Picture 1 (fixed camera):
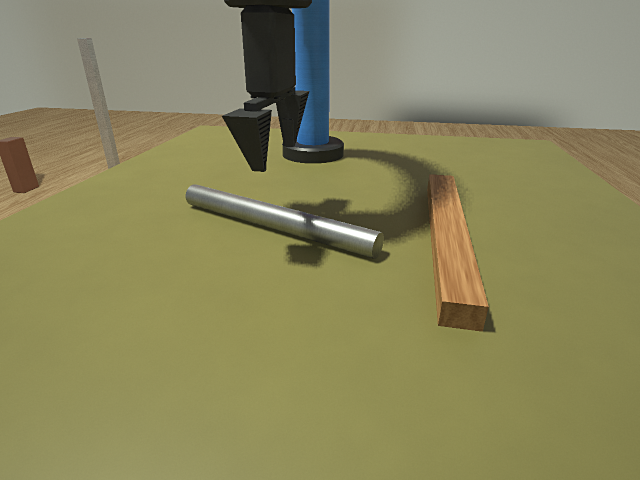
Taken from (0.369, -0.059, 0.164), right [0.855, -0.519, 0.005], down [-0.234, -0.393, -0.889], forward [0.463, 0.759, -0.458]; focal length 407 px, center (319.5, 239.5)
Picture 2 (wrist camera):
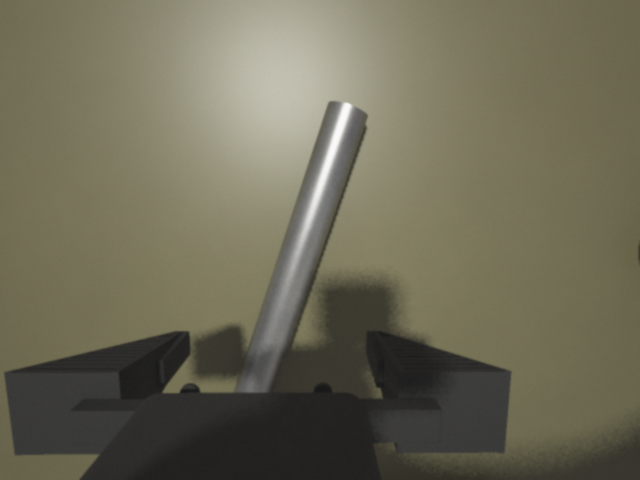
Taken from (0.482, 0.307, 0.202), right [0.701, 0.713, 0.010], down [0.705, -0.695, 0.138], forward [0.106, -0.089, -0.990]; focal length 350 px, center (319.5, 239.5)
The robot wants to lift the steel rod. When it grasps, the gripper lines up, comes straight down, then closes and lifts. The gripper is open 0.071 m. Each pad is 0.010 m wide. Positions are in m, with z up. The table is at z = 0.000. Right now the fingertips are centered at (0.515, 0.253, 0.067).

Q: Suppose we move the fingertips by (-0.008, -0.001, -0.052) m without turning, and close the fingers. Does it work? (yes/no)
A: no
